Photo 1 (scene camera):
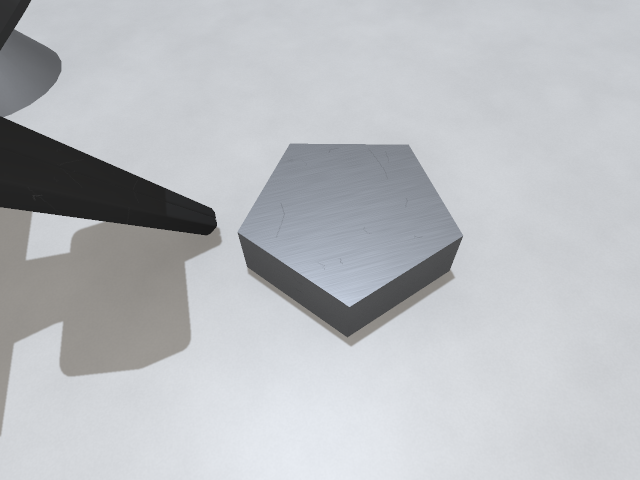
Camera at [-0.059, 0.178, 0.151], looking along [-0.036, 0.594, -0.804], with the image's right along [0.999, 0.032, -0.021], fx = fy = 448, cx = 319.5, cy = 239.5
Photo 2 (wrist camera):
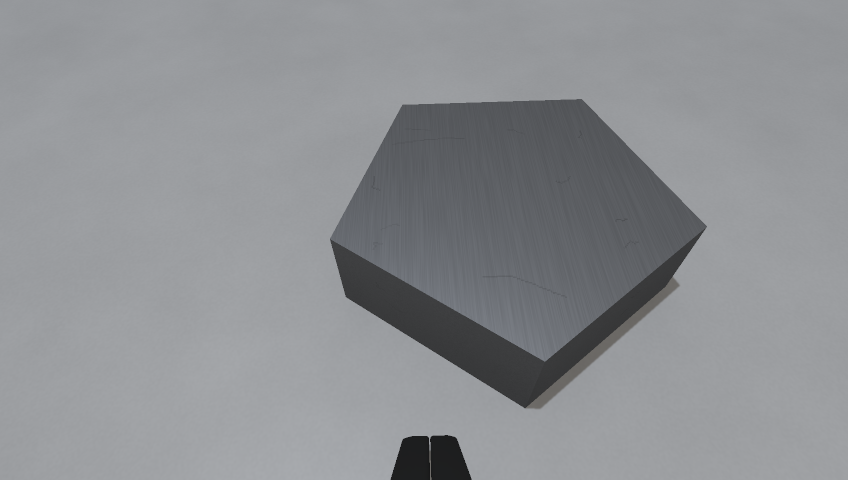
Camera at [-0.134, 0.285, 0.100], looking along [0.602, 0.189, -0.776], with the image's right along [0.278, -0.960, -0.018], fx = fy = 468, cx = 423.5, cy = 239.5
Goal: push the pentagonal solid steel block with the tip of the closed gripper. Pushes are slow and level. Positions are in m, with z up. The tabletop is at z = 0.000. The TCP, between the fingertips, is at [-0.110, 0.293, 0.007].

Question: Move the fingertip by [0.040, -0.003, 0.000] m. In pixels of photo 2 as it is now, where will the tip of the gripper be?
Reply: [485, 280]

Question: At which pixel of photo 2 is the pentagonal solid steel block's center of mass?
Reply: [504, 222]

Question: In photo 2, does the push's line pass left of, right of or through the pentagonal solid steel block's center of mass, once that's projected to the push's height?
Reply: Through it

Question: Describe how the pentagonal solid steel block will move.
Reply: It slides along with almost no turn.
